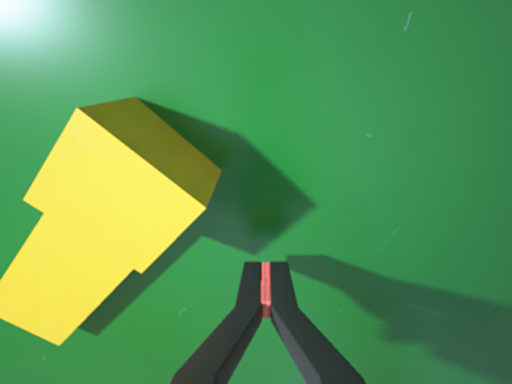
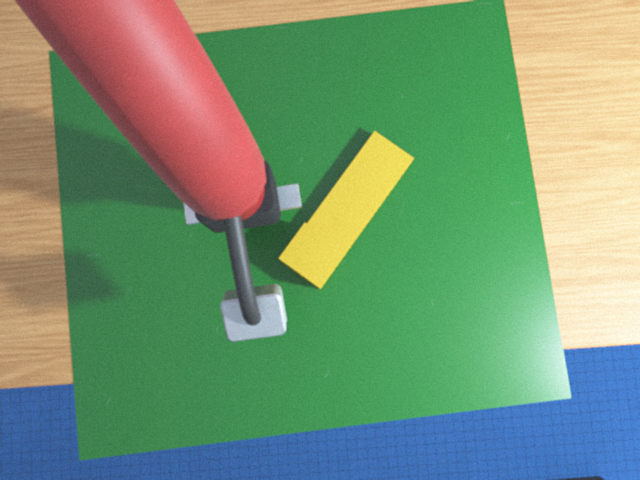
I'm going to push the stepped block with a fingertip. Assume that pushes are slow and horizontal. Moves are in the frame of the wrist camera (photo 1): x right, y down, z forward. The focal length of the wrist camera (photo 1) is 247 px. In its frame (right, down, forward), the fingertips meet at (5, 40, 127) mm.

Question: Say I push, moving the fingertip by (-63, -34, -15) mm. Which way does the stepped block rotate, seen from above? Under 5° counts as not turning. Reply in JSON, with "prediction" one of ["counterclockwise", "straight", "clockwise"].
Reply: {"prediction": "counterclockwise"}

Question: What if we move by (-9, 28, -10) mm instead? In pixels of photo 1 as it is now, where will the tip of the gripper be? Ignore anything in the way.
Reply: (247, 334)
